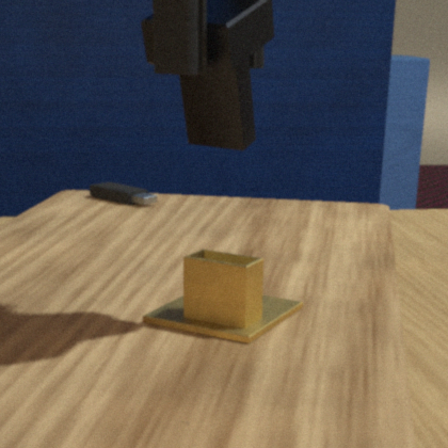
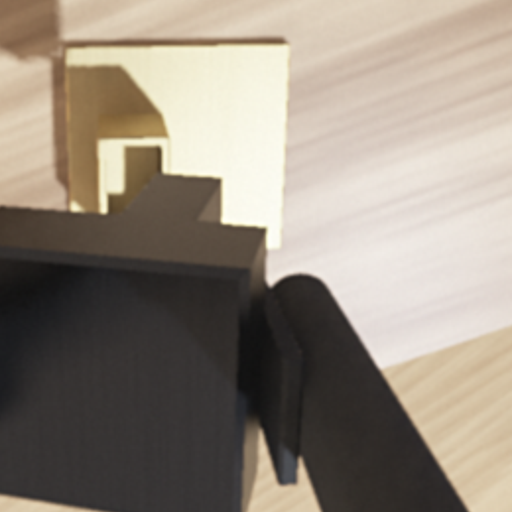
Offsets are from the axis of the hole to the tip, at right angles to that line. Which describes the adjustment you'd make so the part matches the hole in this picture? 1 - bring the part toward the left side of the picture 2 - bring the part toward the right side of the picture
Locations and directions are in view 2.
1
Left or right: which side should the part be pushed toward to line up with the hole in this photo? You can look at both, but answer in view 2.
left
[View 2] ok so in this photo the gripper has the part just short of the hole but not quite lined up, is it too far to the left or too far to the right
too far to the right
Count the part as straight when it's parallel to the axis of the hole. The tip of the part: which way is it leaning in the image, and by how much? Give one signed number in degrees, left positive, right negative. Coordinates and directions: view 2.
-17.1°
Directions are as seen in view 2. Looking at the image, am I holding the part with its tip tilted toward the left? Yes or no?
No
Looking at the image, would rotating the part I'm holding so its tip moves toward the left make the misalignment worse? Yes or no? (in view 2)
No
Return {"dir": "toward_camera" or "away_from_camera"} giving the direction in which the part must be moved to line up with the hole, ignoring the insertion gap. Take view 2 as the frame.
{"dir": "away_from_camera"}
